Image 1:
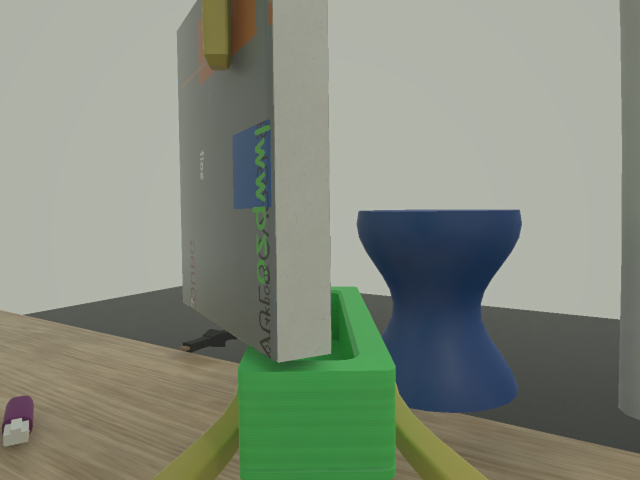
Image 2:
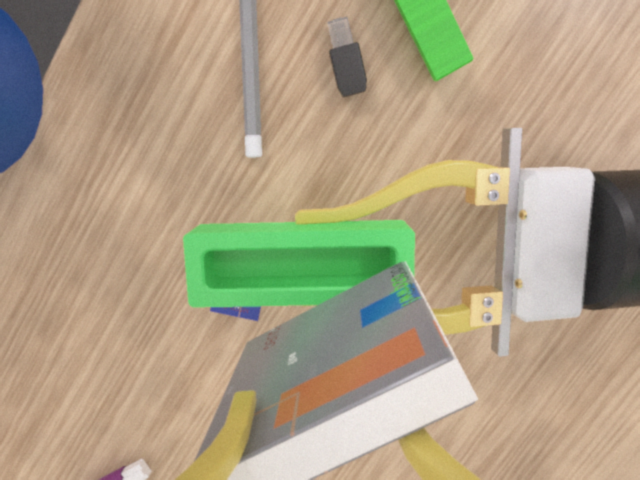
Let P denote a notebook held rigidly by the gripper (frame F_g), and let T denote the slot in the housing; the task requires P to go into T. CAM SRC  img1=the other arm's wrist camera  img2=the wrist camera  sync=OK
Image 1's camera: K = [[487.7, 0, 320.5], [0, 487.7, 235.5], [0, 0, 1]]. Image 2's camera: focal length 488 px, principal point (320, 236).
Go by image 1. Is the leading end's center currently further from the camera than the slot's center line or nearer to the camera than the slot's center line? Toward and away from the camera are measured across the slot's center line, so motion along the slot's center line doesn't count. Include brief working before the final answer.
Image 1: leading end at (240, 322), slot at (316, 315)
Image 2: leading end at (330, 315), slot at (299, 269)
Let g be the gap along the axis, d the offset away from image 1's camera, and s the offset to the right in image 1
s ≈ -21.9 mm
In image 1 it looks -1.7 mm out along the axis: 0.97 g + 0.23 d + 0.02 s = -1.7
In image 2 it looks 16.8 mm across the axis (right is positive): -0.96 d - 0.28 s = 16.8
Solving: g = 1.3 mm, d = -11.1 mm
Final answer: nearer
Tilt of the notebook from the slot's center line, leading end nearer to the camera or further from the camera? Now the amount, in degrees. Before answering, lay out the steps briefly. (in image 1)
Leading end at (240, 322)
50 mm back along its center line: (237, 139)
If it were straight, that would be at (236, 139)
The difference has a component of 0.8 px further from the camera
At about 0.56 px/mm, that's 0.8 / 0.56 = 1.4 mm
Its tail end leans asin(1.4 / 50) = 2° that way, so its leading end points nearer to the camera
Final answer: nearer, 2°
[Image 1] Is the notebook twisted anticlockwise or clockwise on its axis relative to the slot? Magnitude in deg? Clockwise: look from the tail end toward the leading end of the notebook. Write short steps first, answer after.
Across its leading end, its midline runs from (217, 324) to (262, 319)
Matched to the slot, that would run from (216, 322) to (264, 321)
So it's rolled about 28° anticlockwise
Final answer: anticlockwise, 28°
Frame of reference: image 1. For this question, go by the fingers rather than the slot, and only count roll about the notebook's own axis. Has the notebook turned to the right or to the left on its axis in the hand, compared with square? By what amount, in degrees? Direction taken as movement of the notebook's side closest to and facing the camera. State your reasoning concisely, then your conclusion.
Across its leading end, its midline runs from (217, 324) to (262, 319)
Square in the fingers, that would run from (216, 322) to (264, 321)
So it's rolled about 28° to the right
Final answer: right, 28°
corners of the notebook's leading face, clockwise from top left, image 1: (183, 302), (220, 299), (332, 352), (275, 362)
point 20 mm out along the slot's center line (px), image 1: (315, 249)
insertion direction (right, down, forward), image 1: [0.01, 1.00, 0.07]
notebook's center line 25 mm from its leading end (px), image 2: (329, 339)
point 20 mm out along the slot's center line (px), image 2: (297, 282)
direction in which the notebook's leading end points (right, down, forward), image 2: [0.04, -0.21, 0.98]
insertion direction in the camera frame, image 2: [0.01, -0.20, 0.98]
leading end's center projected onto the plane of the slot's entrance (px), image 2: (330, 314)
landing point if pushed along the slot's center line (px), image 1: (240, 326)
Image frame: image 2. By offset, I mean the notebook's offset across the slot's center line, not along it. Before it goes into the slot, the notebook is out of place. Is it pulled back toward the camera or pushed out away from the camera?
Pushed out
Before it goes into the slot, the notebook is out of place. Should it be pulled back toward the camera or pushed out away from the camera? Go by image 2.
Pulled back
